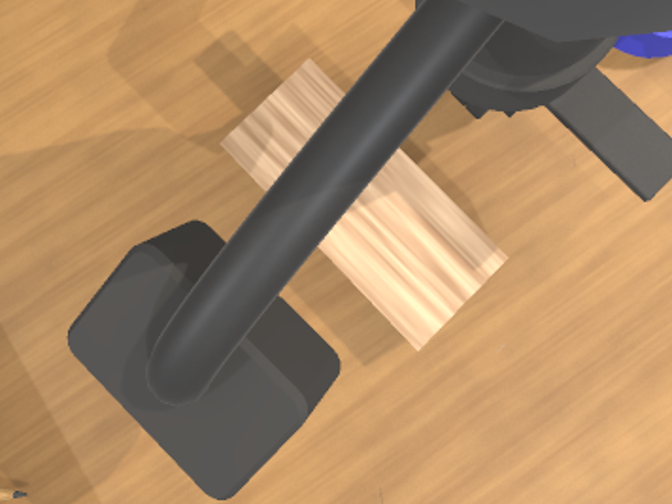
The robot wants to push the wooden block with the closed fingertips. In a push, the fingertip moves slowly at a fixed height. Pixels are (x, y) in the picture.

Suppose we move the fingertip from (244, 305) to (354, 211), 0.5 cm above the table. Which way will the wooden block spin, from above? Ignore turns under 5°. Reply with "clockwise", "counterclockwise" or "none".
none
